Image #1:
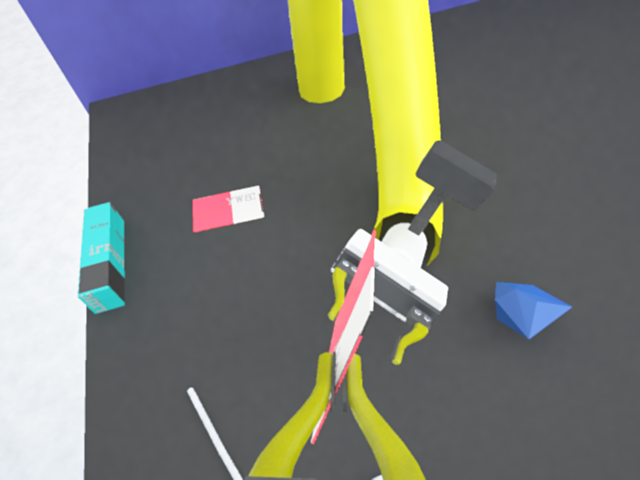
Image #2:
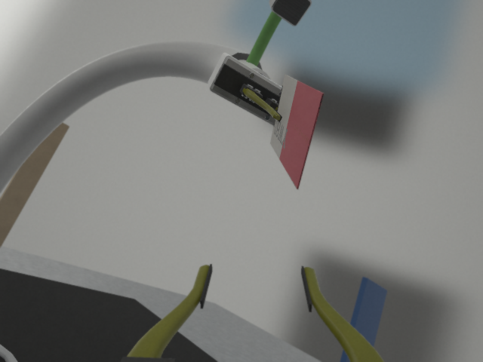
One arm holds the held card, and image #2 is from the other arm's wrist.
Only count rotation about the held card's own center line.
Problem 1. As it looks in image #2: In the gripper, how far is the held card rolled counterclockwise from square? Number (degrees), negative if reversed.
20

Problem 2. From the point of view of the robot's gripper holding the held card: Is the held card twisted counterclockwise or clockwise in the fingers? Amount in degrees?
clockwise, 20 degrees

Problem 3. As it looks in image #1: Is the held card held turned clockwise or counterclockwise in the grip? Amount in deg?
clockwise, 20 degrees

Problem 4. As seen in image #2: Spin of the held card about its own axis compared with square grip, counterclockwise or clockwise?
counterclockwise
